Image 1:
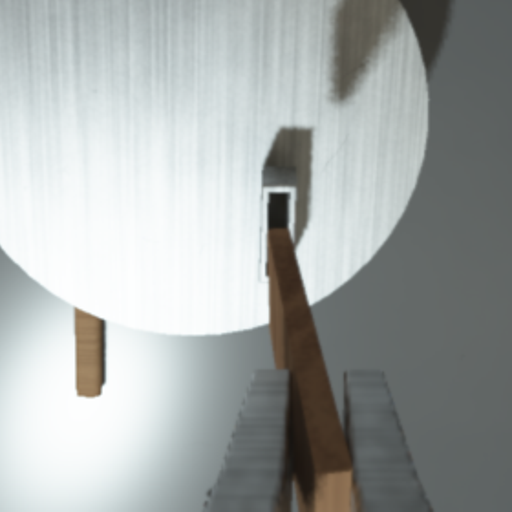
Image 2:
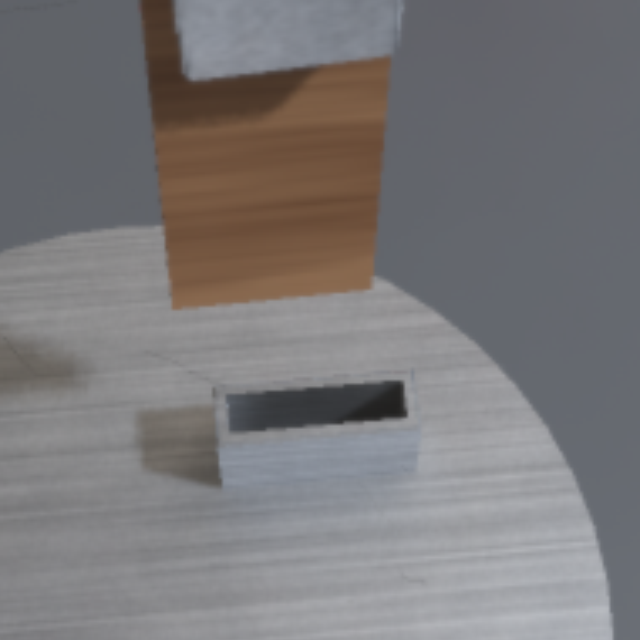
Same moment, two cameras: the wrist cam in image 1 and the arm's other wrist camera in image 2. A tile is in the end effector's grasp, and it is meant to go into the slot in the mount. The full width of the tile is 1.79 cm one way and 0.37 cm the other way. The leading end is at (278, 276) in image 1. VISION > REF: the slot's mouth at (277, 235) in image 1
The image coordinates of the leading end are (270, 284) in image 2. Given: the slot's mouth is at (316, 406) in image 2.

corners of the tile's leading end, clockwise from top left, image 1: (267, 228), (289, 227), (289, 322), (268, 324)
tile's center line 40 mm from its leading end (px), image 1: (316, 459)
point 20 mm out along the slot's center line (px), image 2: (316, 305)
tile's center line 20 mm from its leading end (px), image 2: (268, 123)
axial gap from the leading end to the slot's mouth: 24.2 mm
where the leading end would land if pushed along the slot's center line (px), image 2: (277, 410)
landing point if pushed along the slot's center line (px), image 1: (278, 216)

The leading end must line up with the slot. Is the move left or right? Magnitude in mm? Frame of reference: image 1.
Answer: left, 0.1 mm

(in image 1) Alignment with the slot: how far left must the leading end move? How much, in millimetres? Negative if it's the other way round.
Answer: 0.1

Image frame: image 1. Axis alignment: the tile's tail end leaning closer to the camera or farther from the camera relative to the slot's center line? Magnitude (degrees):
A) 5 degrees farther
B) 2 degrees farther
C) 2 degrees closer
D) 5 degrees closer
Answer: B

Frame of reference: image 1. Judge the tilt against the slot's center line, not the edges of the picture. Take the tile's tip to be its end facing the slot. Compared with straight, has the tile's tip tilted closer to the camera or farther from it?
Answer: Closer to the camera.

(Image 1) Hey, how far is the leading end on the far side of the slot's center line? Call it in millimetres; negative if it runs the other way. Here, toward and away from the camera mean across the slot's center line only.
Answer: -4.1

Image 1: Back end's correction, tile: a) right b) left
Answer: b

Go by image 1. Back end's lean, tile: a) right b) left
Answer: a
